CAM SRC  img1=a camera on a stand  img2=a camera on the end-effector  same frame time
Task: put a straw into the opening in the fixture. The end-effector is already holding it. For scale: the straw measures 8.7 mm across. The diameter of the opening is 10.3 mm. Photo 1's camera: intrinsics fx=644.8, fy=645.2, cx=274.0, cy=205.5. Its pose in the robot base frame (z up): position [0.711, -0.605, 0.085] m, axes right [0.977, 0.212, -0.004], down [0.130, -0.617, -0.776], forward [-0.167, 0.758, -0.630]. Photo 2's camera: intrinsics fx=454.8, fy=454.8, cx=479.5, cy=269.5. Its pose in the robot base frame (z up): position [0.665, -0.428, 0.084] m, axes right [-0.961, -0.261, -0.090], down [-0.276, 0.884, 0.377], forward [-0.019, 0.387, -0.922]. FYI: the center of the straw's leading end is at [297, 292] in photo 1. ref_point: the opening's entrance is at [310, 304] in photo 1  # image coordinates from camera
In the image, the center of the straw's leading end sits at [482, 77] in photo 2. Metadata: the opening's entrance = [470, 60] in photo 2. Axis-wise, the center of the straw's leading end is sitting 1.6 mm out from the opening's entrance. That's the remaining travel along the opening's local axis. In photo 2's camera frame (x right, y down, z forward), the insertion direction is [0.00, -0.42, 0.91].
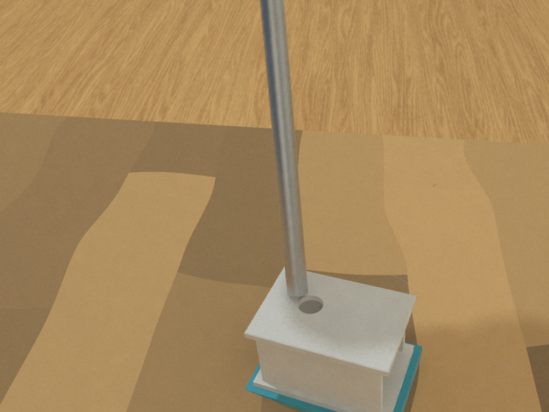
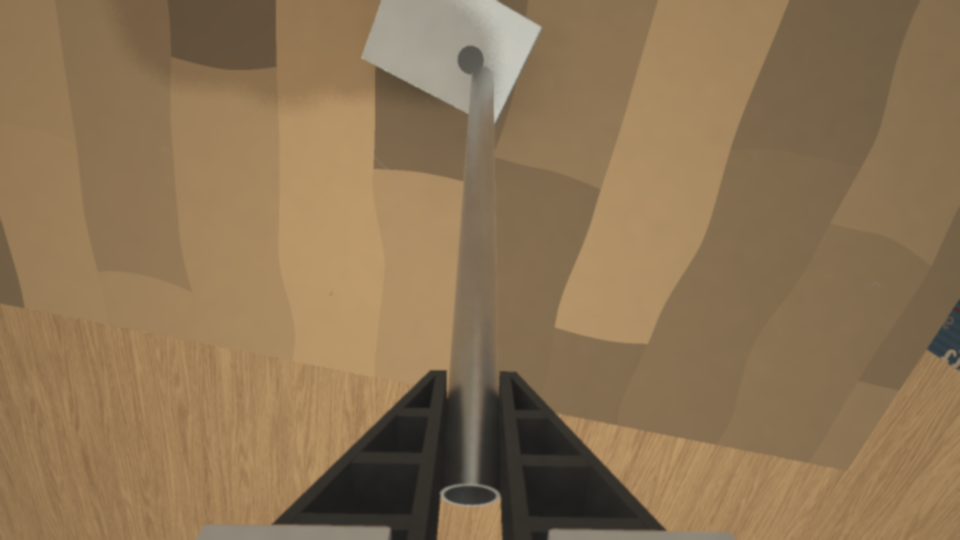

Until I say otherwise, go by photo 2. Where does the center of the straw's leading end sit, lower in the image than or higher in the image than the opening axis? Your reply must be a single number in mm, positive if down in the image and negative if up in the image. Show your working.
Tip at [482, 77], opening at [470, 60]
Gap along the axis ≈ 1.6 mm
Pushed straight in, it lands at [482, 77]
Its miss has a component of 17.4 px down in the image
Scale that way ≈ 2.81 px/mm
Offset = 17.4 / 2.81 = 6.2 mm
Answer: 6.2
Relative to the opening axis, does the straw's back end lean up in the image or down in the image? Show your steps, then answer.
Tip at [482, 77]
50 mm back along its center line: [480, 140]
If it were straight, that would be at [483, 83]
The difference has a component of 57.9 px down in the image
At about 3.51 px/mm, that's 57.9 / 3.51 = 16.5 mm
Its back end leans asin(16.5 / 50) = 19° that way, so its tip points up in the image
Answer: down
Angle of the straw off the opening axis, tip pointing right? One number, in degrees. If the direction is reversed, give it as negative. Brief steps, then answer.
Tip at [482, 77]
50 mm back along its center line: [480, 140]
If it were straight, that would be at [483, 83]
The difference has a component of 2.6 px left
At about 3.34 px/mm, that's 2.6 / 3.34 = 0.8 mm
Its back end leans asin(0.8 / 50) = 1° that way, so its tip points right
Answer: 1
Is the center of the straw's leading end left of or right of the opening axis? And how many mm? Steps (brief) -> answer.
Tip at [482, 77], opening at [470, 60]
Gap along the axis ≈ 1.6 mm
Pushed straight in, it lands at [482, 77]
Its miss has a component of 11.8 px right
Scale that way ≈ 2.57 px/mm
Offset = 11.8 / 2.57 = 4.6 mm
Answer: right, 4.6 mm
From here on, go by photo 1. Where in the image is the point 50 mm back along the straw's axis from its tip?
[287, 173]
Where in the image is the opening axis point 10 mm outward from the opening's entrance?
[308, 286]
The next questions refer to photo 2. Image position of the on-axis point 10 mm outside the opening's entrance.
[470, 60]
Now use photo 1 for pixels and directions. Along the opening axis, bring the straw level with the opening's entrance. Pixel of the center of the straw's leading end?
[297, 294]
